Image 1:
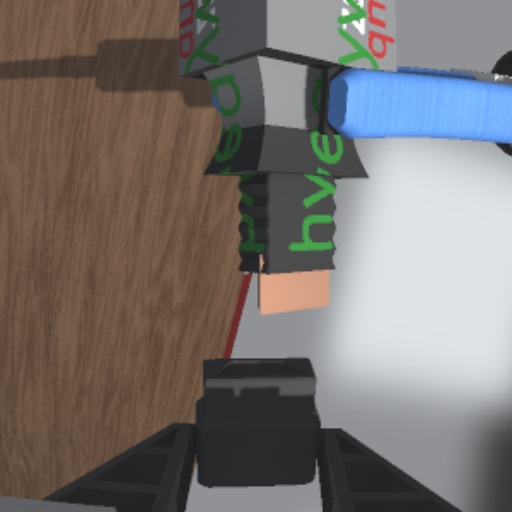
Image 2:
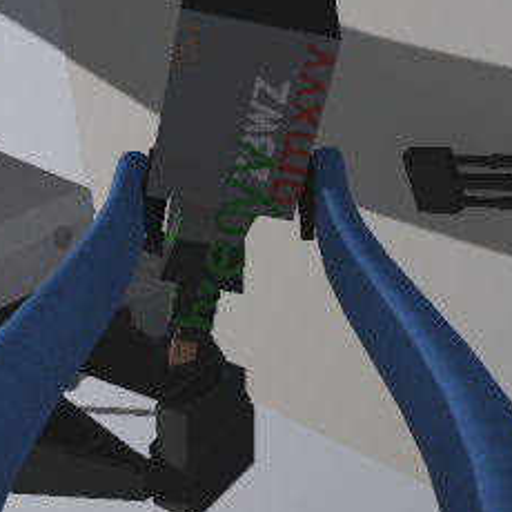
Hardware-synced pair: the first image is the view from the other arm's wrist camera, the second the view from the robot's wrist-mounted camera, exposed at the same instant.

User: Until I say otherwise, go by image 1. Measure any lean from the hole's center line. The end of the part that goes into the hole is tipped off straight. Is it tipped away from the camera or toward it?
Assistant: toward
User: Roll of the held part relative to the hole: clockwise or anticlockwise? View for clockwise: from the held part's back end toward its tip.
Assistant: Anticlockwise
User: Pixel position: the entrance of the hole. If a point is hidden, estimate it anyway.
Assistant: (259, 368)
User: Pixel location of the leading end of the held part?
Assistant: (287, 308)
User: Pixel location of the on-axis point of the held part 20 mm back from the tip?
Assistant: (288, 188)
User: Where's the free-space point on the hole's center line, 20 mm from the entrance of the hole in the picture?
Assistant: (263, 259)
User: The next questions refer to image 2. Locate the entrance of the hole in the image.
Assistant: (201, 385)
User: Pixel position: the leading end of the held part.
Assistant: (183, 342)
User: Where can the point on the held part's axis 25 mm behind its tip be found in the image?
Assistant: (207, 231)
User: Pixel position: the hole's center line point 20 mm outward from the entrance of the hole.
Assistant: (197, 292)
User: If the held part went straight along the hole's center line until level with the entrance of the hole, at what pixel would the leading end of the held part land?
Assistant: (185, 395)
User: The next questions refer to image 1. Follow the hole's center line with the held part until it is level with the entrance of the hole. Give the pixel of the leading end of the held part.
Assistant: (283, 368)
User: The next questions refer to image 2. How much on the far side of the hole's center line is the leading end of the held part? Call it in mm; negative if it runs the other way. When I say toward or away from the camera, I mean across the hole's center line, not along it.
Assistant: -3.1
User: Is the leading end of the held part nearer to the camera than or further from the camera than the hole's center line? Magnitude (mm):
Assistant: Nearer, 3.1 mm
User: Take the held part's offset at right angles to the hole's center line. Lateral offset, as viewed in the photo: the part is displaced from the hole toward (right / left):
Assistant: Left
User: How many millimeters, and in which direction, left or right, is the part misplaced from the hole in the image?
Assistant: 3.0 mm, left
